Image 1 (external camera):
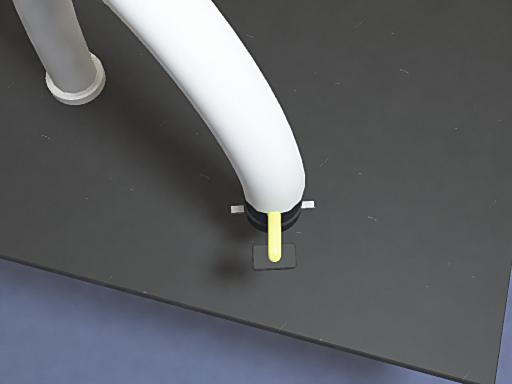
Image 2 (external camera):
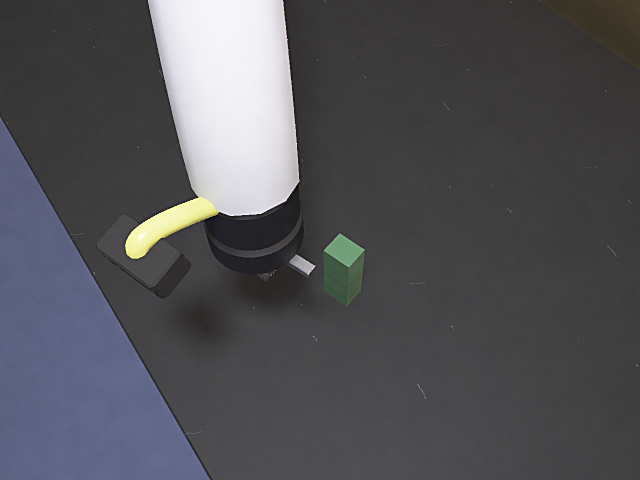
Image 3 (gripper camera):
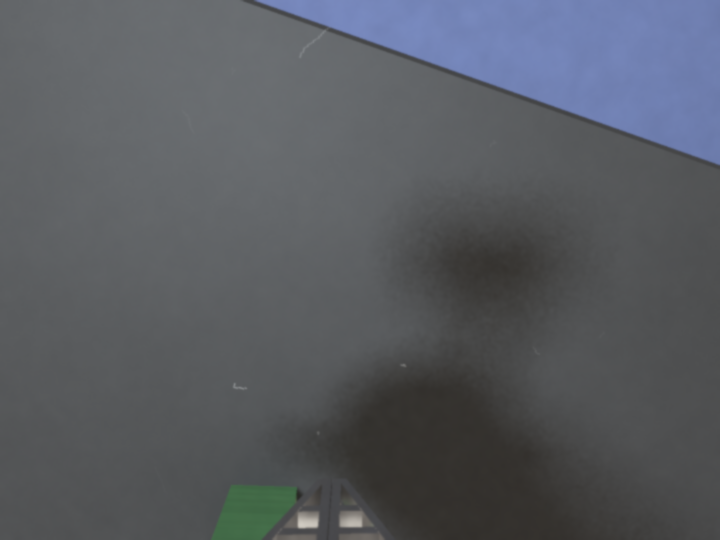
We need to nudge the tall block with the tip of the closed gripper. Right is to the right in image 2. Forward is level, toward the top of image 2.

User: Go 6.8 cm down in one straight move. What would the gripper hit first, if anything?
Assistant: Nothing
